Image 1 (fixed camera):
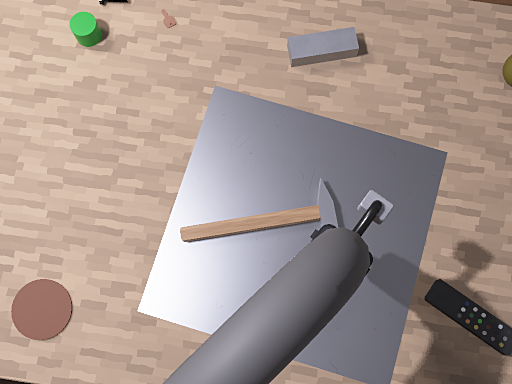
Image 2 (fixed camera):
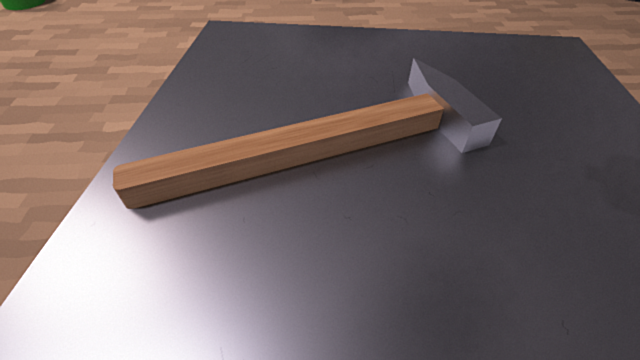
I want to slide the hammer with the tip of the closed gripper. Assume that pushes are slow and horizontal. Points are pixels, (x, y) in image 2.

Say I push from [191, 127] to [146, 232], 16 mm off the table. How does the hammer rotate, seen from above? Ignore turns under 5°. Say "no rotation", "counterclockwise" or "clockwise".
counterclockwise
